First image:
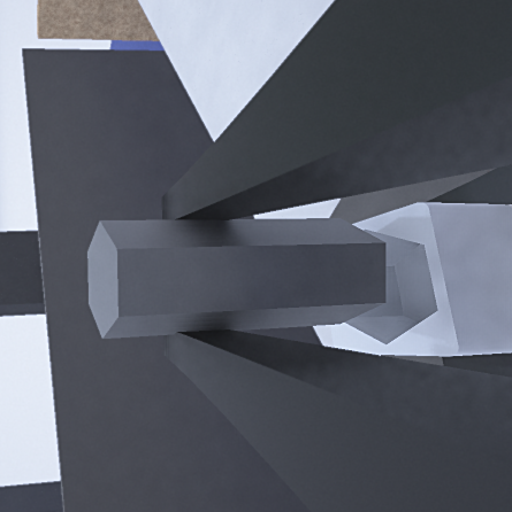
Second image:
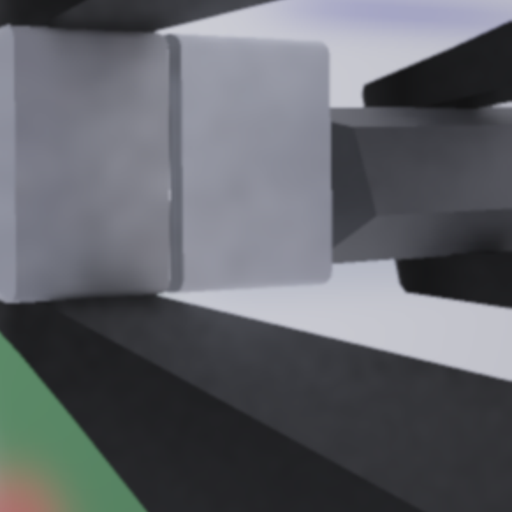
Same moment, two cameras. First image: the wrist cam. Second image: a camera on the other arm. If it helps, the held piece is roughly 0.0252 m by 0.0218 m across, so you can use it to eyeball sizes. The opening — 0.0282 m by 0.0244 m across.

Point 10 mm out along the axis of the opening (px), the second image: (284, 162)
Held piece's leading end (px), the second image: (289, 184)
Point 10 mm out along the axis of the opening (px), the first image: (339, 286)

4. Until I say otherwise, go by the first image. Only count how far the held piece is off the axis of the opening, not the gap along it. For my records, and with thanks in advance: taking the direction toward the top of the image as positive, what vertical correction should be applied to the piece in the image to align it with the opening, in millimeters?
-4 mm

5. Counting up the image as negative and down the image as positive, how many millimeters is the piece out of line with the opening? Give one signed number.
-4 mm
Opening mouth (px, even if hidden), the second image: (231, 162)
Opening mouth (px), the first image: (375, 285)

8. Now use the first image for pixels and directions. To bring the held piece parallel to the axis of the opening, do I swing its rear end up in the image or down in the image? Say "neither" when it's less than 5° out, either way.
neither
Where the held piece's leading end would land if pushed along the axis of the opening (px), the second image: (236, 185)

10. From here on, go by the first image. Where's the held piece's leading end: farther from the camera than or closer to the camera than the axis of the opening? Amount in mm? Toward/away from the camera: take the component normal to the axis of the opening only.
0 mm

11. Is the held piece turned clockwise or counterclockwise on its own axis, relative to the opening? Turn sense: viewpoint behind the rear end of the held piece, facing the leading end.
Clockwise

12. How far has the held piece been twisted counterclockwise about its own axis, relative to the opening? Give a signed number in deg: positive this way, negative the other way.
-12
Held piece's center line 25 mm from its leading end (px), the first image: (244, 274)
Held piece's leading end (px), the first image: (340, 271)
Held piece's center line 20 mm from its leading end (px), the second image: (387, 180)

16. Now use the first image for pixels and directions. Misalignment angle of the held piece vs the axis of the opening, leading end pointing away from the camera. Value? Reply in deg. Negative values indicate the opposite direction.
-1
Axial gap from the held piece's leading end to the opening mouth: 10 mm
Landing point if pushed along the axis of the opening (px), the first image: (375, 271)
